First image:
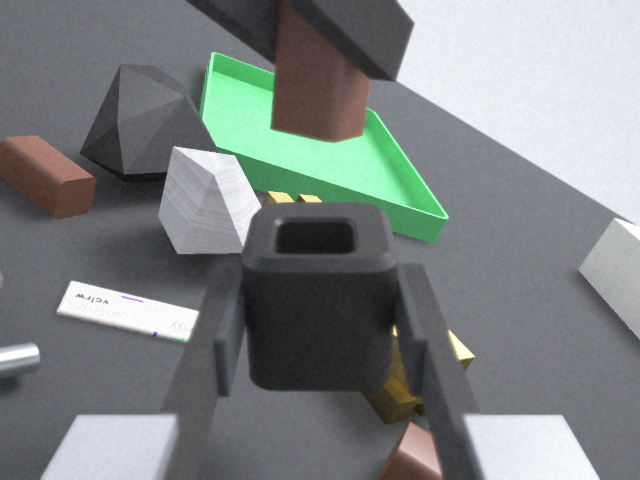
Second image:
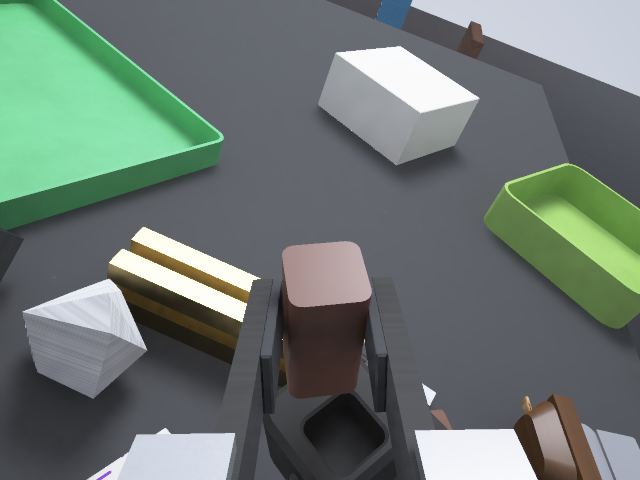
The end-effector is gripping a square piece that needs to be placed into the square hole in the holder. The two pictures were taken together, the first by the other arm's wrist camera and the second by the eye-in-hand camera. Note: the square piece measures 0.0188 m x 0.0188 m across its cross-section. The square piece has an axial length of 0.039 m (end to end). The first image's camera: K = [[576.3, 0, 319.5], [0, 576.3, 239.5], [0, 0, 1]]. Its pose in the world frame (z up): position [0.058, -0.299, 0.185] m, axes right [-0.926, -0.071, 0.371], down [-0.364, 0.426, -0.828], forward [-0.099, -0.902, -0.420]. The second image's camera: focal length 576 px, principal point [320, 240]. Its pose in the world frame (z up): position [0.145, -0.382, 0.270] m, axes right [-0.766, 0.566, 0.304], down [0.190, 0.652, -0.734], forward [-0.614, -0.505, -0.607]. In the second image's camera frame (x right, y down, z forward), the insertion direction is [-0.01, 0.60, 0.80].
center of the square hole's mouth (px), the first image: [314, 234]
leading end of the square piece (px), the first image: [317, 131]
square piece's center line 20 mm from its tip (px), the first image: [326, 47]
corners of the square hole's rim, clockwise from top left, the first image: [277, 218], [352, 218], [356, 252], [272, 252]
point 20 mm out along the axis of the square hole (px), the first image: [314, 156]
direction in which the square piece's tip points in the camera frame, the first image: [-0.11, 0.93, 0.36]
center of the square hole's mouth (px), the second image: [344, 430]
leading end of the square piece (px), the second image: [319, 365]
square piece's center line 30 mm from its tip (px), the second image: [324, 297]
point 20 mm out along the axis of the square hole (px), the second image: [347, 405]
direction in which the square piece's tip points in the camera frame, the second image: [-0.04, 0.70, 0.71]
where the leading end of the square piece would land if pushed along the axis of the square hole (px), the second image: [318, 396]
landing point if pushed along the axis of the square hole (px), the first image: [317, 213]
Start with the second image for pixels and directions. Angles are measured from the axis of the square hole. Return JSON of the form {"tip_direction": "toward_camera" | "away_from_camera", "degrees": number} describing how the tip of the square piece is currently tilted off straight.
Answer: {"tip_direction": "toward_camera", "degrees": 7.9}
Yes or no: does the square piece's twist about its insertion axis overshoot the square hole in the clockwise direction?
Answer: Yes
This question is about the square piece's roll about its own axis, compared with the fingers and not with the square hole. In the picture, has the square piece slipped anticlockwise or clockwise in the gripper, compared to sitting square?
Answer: anticlockwise
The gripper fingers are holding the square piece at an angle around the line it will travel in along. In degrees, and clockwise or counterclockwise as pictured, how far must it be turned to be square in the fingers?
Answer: 8.3 degrees, clockwise
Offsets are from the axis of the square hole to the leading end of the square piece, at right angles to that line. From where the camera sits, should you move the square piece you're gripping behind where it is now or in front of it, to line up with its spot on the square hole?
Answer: In front
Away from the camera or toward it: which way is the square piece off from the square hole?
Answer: away
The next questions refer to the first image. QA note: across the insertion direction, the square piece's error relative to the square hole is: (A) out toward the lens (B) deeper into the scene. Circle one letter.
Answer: B
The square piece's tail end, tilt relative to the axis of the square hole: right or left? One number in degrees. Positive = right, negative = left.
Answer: 6.4
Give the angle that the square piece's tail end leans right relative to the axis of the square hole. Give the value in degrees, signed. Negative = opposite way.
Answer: 6.4
